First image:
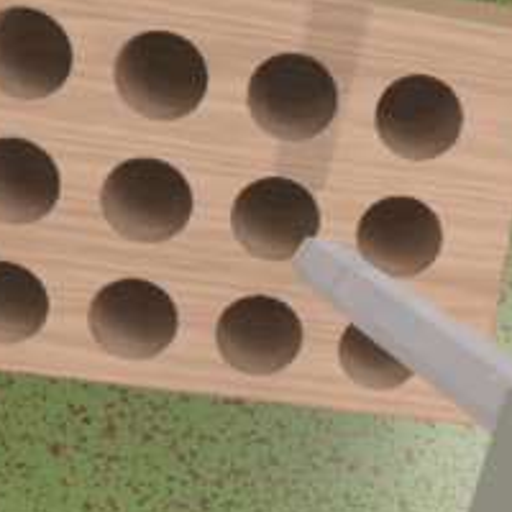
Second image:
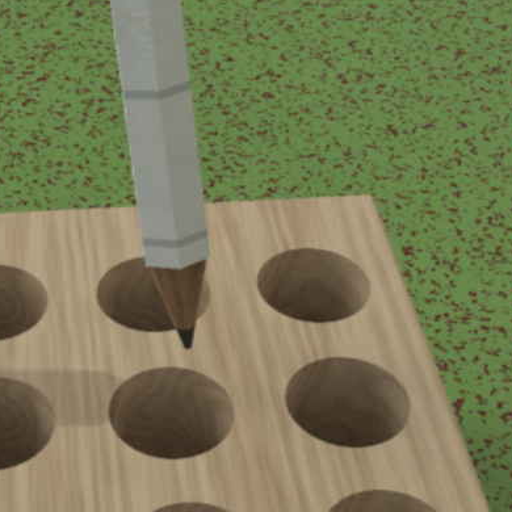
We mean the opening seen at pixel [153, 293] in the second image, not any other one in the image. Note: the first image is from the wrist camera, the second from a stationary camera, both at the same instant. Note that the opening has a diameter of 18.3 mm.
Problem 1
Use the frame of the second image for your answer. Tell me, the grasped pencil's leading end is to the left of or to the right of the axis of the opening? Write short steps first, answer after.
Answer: Leading end at [188, 347], opening at [153, 293]
Gap along the axis ≈ 8.0 mm
Pushed straight in, it lands at [186, 387]
Its miss has a component of 35.8 px to the right
Scale that way ≈ 6.49 px/mm
Offset = 35.8 / 6.49 = 5.5 mm
So: Right
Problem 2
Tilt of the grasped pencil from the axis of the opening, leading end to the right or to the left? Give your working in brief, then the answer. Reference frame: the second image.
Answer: Leading end at [188, 347]
30 mm back along its center line: [163, 153]
If it were straight, that would be at [194, 181]
The difference has a component of 31.1 px to the left
At about 7.36 px/mm, that's 31.1 / 7.36 = 4.2 mm
Its rear end leans asin(4.2 / 30) = 8° that way, so its leading end points to the right
So: Right
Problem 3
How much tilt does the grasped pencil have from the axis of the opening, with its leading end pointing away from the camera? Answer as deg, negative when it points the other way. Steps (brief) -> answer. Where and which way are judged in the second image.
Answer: If it were straight, the grasped pencil would be seen about 47° from end-on
It's seen about 63° from end-on
Its rear end leans 63 - 47 = 16° further from the camera, so its leading end points nearer to the camera
So: -16
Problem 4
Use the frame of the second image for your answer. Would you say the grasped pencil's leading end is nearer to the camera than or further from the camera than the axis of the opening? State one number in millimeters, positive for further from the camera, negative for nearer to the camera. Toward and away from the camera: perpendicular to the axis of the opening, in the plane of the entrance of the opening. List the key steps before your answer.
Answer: The second image: leading end at [188, 347], opening at [153, 293]
The first image: leading end at [295, 245], opening at [399, 237]
Let g be the gap along the axis, d the offset away from the second image's camera, and s the offset to the right in the second image
s ≈ 5.5 mm
In the second image it looks -7.7 mm out along the axis: 0.75 g + 0.66 d - 0.01 s = -7.7
In the first image it looks -21.2 mm across the axis (right is positive): 0.91 d - 0.41 s = -21.2
Solving: g = 8.1 mm, d = -20.8 mm
So: -20.8
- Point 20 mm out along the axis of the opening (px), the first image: [403, 264]
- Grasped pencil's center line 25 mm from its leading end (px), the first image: [332, 272]
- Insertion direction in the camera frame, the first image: [-0.17, -0.30, 0.94]
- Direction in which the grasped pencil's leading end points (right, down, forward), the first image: [-0.46, -0.23, 0.86]
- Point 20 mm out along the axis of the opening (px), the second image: [155, 193]
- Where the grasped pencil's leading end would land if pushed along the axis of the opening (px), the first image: [296, 235]
